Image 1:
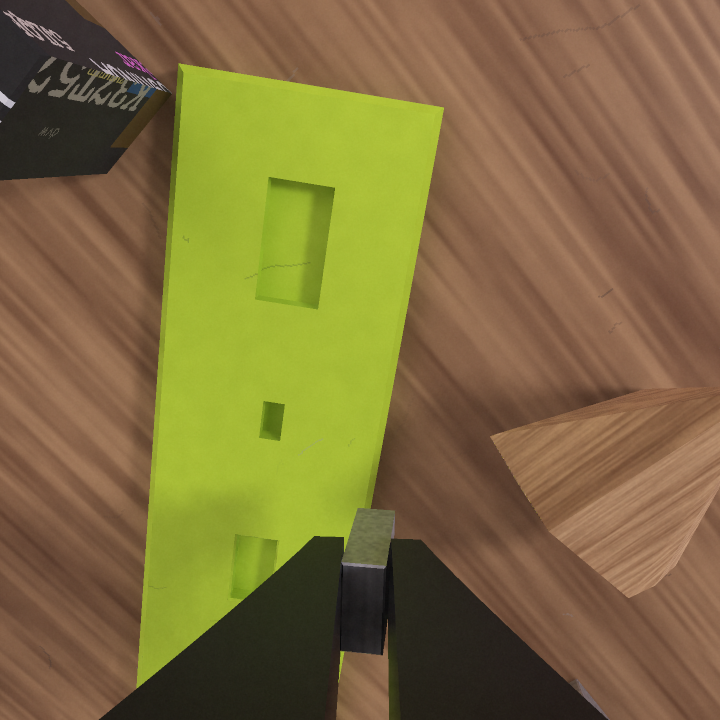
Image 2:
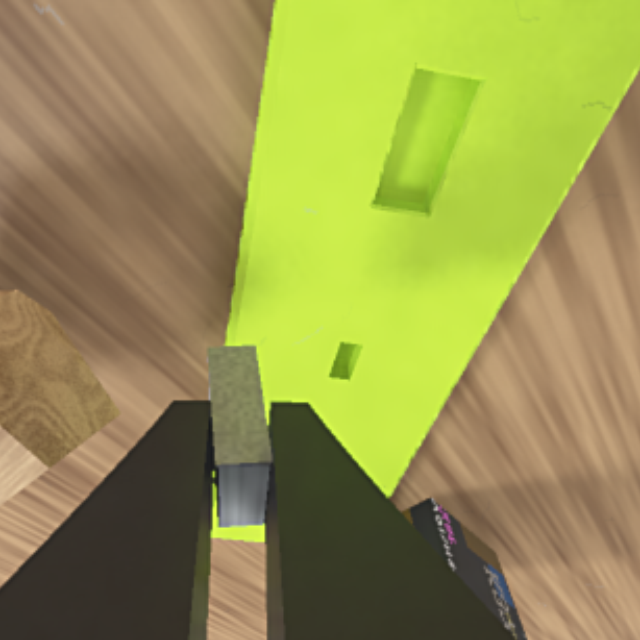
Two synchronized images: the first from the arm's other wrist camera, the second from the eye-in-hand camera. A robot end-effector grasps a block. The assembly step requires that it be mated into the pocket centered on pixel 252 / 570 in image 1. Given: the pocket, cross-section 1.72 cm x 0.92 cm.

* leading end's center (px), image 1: (375, 546)
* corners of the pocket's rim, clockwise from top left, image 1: (236, 535), (277, 541), (268, 604), (229, 599)
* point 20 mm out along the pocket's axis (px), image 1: (234, 631)
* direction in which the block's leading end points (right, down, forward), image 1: [0.12, -0.18, 0.98]
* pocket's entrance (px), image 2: (423, 148)
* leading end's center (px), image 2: (231, 382)
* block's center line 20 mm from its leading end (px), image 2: (242, 493)
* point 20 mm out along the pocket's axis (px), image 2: (458, 204)
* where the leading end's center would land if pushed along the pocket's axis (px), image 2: (234, 297)
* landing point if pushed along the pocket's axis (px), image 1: (375, 481)

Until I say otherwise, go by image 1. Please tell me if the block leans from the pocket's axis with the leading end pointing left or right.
right

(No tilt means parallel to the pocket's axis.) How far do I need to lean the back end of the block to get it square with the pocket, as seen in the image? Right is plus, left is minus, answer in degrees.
6°

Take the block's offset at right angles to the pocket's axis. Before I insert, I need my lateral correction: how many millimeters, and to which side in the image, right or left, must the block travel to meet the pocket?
23.6 mm, left

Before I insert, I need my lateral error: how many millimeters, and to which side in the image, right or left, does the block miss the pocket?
23.6 mm, right

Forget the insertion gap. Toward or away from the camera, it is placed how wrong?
Too much toward the camera

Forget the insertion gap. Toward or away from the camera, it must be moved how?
Away from the camera

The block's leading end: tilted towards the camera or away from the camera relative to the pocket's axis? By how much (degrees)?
away, 6°

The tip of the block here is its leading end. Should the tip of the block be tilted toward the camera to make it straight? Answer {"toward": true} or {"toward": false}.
{"toward": true}

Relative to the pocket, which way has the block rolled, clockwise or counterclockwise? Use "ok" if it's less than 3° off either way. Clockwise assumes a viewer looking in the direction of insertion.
counterclockwise

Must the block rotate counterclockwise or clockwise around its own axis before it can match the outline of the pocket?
clockwise

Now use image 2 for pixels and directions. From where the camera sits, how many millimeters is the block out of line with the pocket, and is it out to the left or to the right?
33.6 mm, to the left

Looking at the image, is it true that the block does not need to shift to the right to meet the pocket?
No

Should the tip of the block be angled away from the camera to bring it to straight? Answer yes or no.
yes

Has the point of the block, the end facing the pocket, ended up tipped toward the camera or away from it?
Toward the camera
